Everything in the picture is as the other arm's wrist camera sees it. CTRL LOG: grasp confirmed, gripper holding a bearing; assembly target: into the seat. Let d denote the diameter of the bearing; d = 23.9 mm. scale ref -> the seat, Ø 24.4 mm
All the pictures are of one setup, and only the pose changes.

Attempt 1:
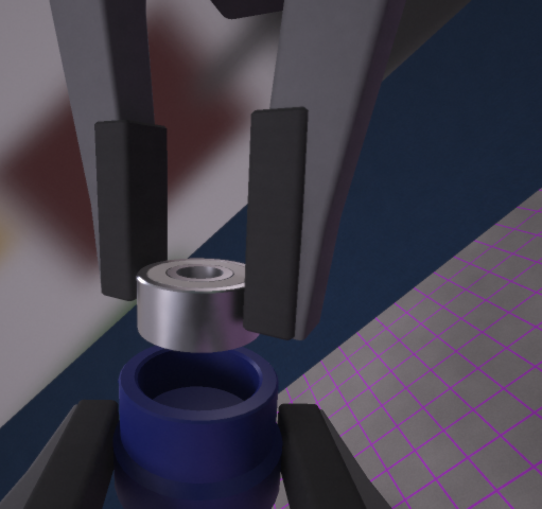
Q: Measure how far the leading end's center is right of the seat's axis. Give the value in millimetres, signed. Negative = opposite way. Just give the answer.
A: 0.0
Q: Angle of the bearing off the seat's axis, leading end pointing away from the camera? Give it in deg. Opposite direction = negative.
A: 0
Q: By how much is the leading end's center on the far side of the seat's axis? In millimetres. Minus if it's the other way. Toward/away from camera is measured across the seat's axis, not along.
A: 0.0

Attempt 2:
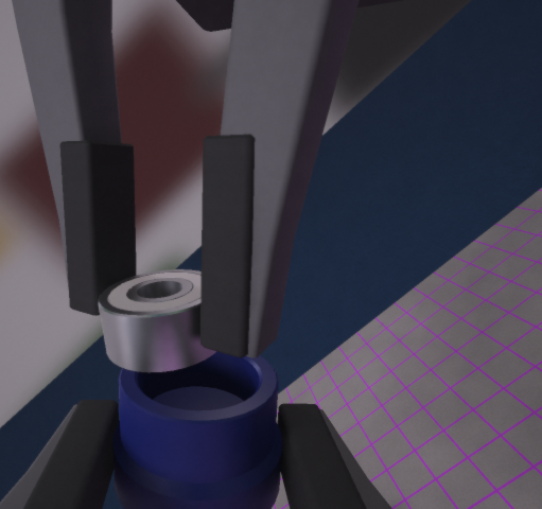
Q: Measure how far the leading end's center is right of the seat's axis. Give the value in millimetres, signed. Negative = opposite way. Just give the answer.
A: -6.4
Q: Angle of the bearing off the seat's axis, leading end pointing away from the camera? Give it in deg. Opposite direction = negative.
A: 3
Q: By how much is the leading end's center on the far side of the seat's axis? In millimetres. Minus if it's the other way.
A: 1.5

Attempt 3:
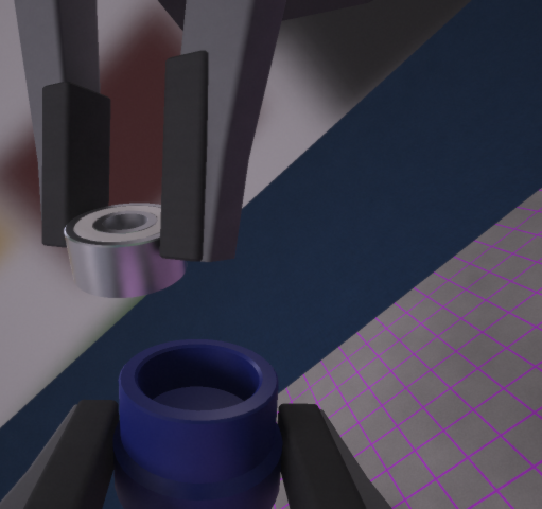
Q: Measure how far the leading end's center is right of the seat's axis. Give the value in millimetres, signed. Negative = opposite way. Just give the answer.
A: -13.7
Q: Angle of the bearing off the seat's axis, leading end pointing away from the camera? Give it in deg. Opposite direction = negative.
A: 13
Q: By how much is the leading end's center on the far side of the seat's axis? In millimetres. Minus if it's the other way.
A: 9.9

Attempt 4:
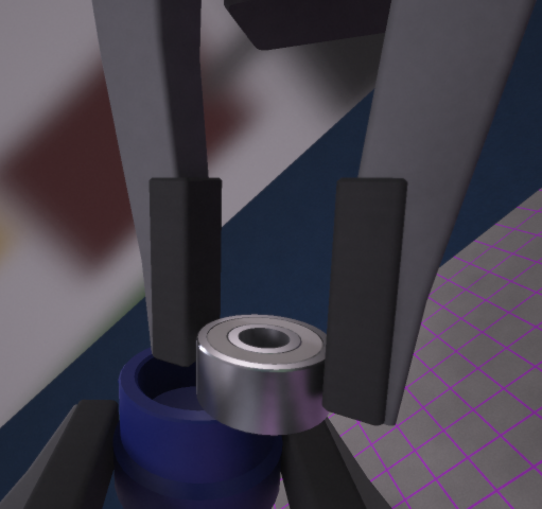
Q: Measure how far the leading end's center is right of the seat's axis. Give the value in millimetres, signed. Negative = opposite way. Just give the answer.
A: 12.2
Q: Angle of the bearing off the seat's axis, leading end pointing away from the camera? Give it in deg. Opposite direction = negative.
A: -1
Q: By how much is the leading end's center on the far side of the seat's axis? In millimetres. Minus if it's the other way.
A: -6.7

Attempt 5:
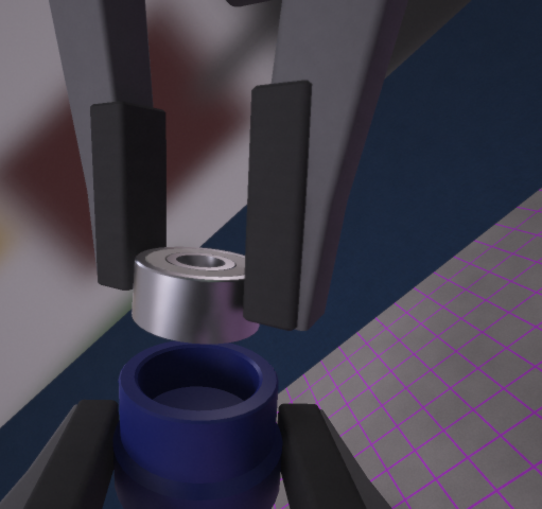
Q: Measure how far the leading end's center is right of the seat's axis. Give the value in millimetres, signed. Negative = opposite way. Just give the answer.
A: -0.7
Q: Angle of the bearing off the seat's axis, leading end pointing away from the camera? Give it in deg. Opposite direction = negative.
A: 0
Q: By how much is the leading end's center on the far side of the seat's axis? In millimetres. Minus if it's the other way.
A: -2.3

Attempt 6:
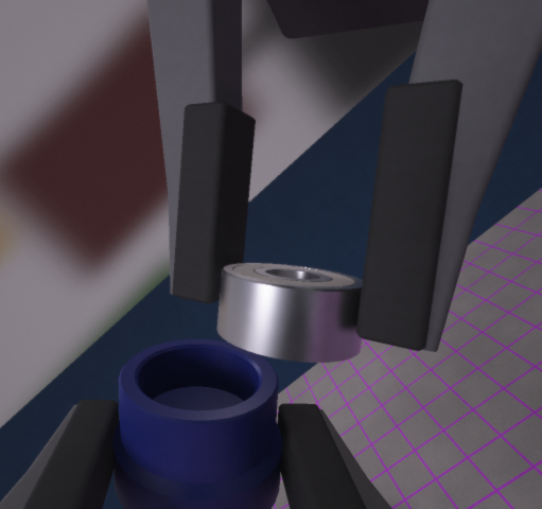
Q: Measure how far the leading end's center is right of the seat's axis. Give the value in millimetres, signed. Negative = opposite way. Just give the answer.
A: 15.9
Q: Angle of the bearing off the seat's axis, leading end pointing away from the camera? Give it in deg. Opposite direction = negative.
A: -6
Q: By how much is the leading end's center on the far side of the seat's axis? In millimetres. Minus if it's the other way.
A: -7.2

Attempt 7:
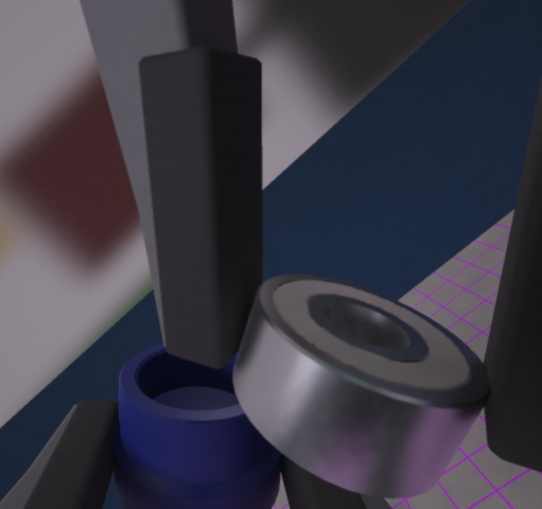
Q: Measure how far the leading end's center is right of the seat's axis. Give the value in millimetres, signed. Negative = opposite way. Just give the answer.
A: 19.7
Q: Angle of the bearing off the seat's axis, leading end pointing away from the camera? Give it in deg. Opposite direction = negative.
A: 7
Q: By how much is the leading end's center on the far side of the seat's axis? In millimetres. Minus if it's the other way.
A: -28.1

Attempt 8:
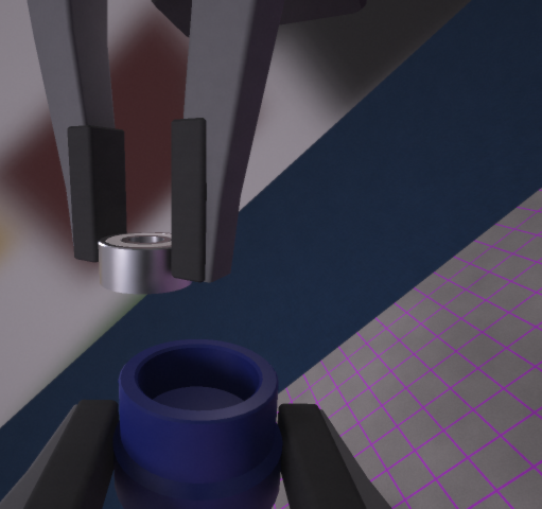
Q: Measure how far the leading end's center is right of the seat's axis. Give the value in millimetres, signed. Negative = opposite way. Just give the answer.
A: -11.6
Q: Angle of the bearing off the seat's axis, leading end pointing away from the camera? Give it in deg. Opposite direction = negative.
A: 0
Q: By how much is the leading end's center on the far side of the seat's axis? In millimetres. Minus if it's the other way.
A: 26.4
